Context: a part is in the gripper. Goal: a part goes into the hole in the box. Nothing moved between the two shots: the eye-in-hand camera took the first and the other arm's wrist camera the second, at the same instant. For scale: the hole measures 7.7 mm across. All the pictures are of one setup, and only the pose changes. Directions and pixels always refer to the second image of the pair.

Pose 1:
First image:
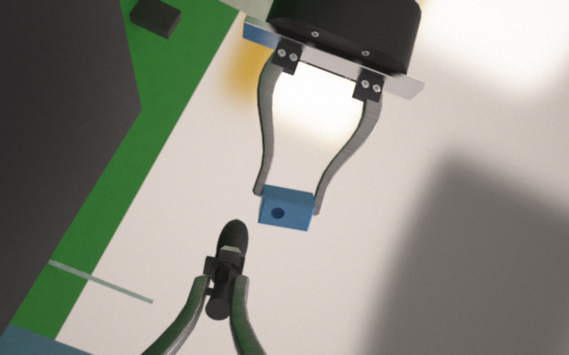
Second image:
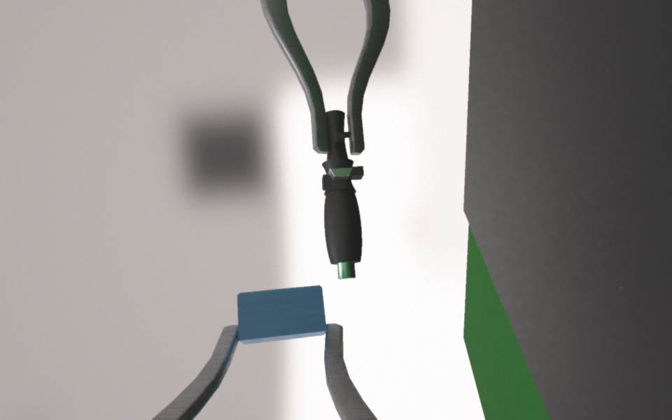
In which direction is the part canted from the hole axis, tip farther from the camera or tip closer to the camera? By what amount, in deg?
farther, 8.2 deg
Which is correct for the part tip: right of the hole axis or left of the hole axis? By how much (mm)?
right, 20.5 mm
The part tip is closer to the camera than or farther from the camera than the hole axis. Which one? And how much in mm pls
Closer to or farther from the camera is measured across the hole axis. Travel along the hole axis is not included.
farther, 10.8 mm
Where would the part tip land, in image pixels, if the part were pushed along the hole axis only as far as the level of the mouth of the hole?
(348, 289)
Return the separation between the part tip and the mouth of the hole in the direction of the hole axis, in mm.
4.4 mm

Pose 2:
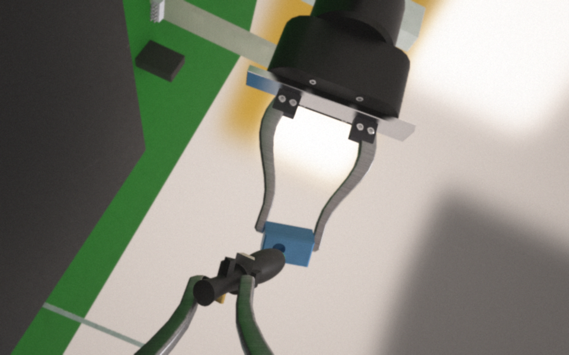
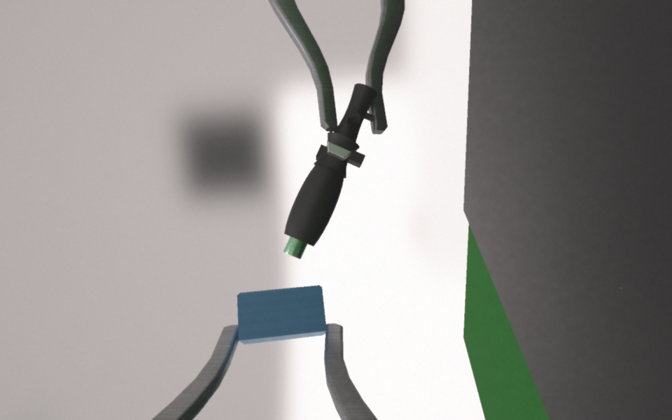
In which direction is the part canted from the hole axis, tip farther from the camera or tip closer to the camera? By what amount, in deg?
farther, 16.5 deg
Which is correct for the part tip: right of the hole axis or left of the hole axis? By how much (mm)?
right, 0.2 mm
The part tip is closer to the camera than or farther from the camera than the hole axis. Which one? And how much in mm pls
closer, 2.7 mm
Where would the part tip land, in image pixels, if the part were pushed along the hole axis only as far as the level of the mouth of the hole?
(294, 289)
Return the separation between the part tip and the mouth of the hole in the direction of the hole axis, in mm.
12.7 mm

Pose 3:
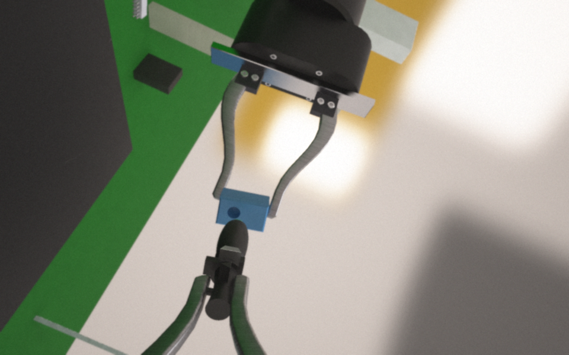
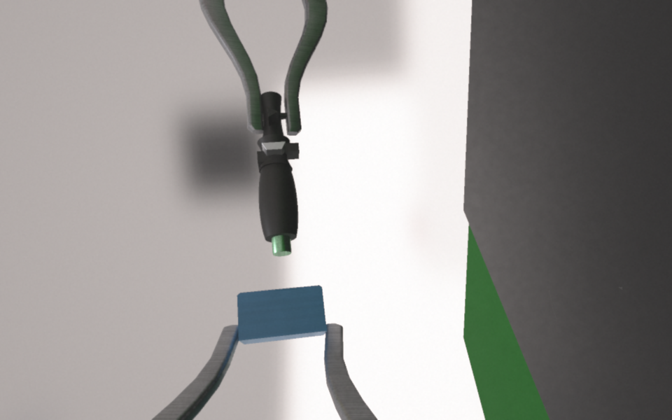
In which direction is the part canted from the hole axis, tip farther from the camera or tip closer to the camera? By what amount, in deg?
0.0 deg
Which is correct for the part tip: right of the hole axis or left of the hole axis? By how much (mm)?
left, 3.4 mm
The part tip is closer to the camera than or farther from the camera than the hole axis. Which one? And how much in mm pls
closer, 0.3 mm
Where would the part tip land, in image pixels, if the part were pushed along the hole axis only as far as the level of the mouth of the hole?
(285, 291)
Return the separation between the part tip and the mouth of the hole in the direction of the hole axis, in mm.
14.4 mm
